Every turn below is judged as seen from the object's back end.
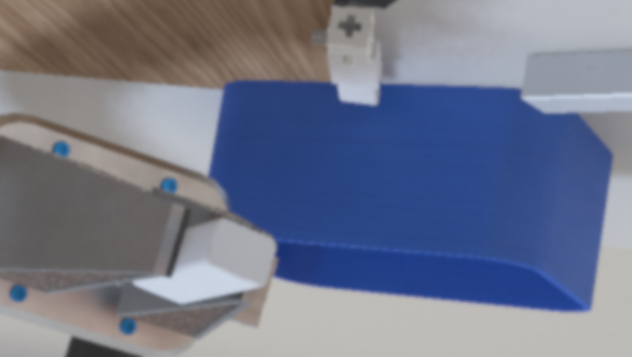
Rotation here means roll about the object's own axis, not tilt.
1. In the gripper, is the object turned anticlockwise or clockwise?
anticlockwise

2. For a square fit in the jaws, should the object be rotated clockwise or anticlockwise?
clockwise
